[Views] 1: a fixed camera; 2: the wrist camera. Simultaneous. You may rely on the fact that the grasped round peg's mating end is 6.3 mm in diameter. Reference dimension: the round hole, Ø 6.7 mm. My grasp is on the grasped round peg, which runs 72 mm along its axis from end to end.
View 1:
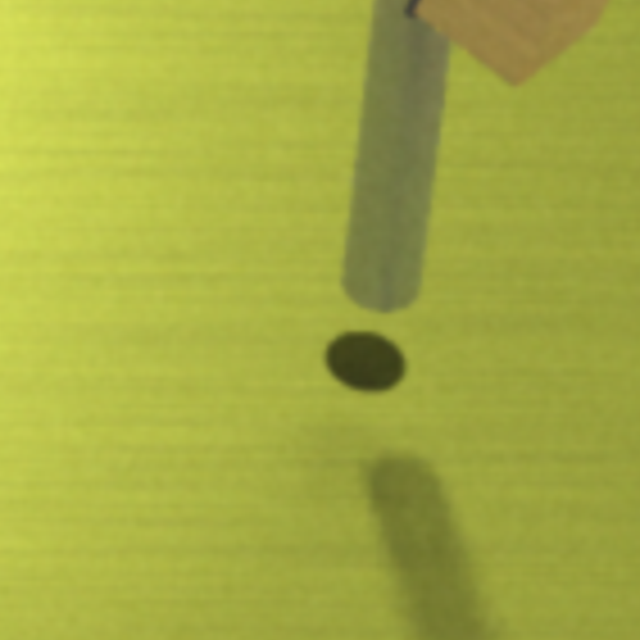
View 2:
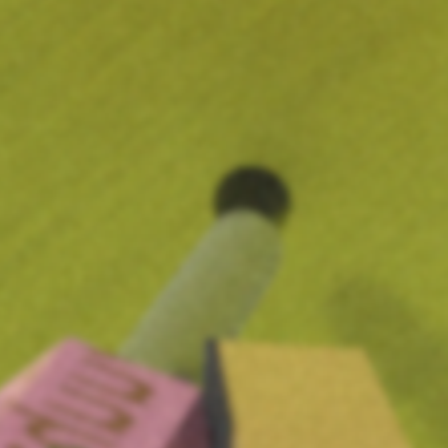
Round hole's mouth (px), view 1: (365, 361)
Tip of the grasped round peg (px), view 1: (380, 284)
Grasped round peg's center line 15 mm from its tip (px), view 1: (397, 148)
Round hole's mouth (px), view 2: (252, 203)
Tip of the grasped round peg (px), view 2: (244, 250)
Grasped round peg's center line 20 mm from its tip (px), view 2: (196, 320)
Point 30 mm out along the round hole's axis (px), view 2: (219, 311)
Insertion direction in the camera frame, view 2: [0.04, -0.36, 0.93]
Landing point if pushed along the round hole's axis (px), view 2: (254, 215)
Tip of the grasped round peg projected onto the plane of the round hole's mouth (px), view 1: (360, 370)
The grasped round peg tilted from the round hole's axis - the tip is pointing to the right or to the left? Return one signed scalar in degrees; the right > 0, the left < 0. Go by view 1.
+4
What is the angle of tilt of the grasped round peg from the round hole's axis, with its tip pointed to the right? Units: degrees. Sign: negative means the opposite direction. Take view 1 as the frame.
+4
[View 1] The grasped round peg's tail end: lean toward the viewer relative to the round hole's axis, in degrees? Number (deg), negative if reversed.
-3
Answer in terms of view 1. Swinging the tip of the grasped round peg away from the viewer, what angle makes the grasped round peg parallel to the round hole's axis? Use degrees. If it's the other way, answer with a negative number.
+3
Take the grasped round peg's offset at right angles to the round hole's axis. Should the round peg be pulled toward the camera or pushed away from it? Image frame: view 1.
pushed
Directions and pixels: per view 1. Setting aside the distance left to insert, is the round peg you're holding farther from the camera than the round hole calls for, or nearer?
Nearer
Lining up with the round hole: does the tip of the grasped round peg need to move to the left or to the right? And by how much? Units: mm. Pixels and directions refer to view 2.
Left, 0.5 mm
